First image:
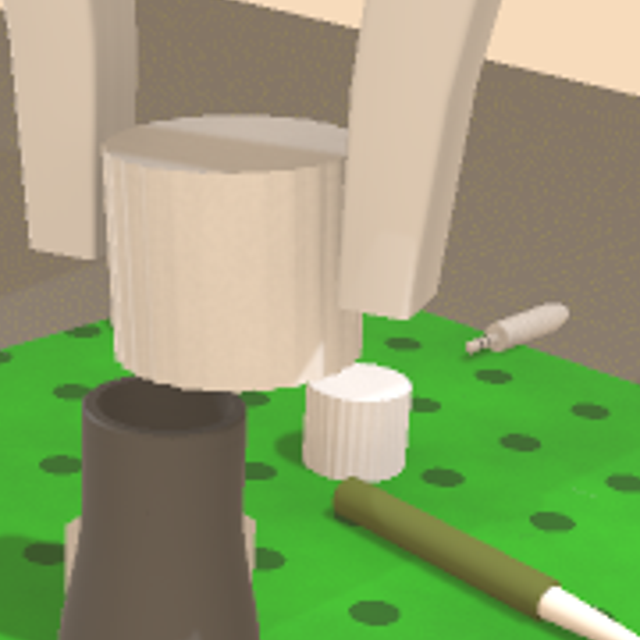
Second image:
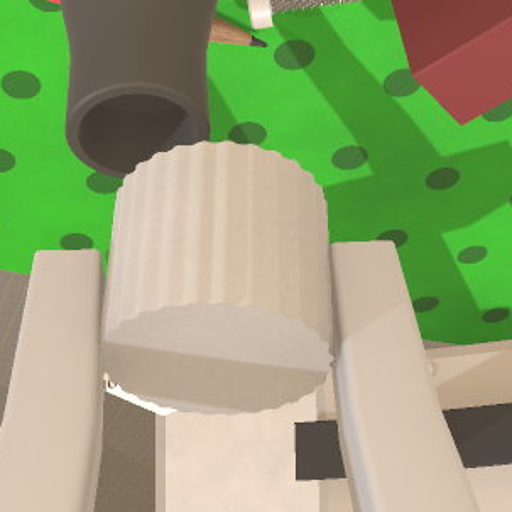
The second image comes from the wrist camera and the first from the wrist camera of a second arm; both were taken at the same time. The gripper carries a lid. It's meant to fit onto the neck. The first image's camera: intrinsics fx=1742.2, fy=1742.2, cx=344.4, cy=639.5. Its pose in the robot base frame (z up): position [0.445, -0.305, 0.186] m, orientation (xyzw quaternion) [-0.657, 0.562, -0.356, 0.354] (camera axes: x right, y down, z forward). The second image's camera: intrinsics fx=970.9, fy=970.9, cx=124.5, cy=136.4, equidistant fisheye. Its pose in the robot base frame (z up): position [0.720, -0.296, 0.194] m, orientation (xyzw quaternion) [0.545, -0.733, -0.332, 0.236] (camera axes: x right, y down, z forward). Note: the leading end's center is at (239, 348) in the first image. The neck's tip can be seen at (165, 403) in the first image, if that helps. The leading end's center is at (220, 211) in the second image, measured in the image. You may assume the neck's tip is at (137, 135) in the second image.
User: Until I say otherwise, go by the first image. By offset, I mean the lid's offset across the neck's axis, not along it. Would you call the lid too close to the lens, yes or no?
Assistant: Yes
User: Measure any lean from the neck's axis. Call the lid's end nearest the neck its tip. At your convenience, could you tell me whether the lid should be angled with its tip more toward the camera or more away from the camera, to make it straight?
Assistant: Away
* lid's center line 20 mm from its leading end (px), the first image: (233, 163)
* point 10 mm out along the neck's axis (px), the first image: (166, 320)
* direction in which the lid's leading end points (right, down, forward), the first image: [0.00, 0.88, 0.48]
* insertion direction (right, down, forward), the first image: [-0.07, 0.87, 0.50]
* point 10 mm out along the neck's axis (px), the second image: (137, 195)
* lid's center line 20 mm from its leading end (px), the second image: (215, 348)
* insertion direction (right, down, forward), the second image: [0.01, -0.74, 0.67]
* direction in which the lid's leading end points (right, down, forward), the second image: [0.09, -0.74, 0.66]
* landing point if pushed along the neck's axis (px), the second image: (217, 152)
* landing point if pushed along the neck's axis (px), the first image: (235, 433)
